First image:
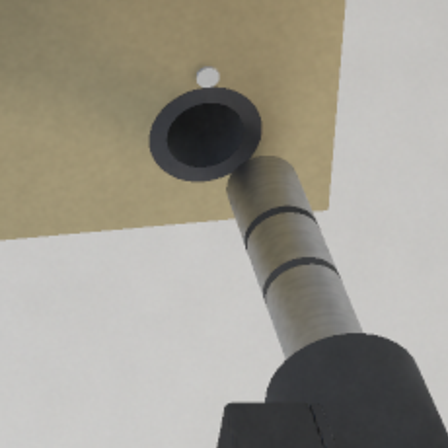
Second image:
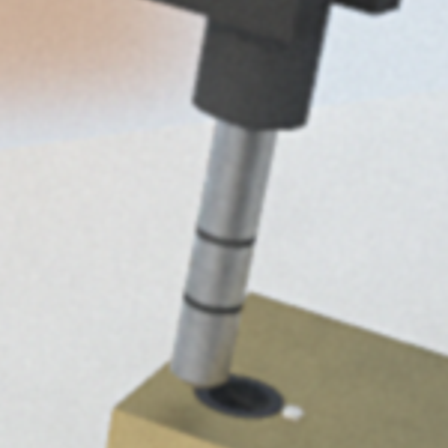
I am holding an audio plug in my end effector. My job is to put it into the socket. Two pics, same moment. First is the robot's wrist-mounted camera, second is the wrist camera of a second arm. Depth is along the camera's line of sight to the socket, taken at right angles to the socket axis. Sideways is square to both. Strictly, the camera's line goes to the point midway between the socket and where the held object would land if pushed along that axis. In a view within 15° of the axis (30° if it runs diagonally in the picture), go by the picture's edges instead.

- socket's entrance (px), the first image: [205, 135]
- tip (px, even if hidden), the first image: [259, 179]
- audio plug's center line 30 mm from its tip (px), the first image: [342, 392]
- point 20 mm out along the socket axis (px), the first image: [251, 266]
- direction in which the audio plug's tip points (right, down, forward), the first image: [0.01, -0.59, 0.81]
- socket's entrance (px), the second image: [239, 396]
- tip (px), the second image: [198, 378]
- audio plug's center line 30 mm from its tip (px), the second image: [249, 110]
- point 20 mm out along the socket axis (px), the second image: [272, 226]
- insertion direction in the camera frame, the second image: [-0.17, 0.91, 0.38]
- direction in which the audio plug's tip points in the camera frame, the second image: [-0.18, 0.91, 0.38]
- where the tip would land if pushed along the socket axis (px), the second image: [193, 401]
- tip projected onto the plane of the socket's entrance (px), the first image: [253, 162]
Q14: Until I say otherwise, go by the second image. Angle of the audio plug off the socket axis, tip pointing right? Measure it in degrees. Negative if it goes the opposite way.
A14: -1
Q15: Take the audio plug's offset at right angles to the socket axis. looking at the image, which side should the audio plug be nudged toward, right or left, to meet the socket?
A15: right
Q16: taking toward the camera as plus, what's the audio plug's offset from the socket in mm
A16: +3.1 mm
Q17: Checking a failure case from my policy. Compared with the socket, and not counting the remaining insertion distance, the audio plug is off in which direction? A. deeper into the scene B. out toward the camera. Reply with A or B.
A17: B
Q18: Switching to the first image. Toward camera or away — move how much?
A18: 4.7 mm toward the camera.
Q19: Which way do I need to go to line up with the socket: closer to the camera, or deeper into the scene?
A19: Closer to the camera.
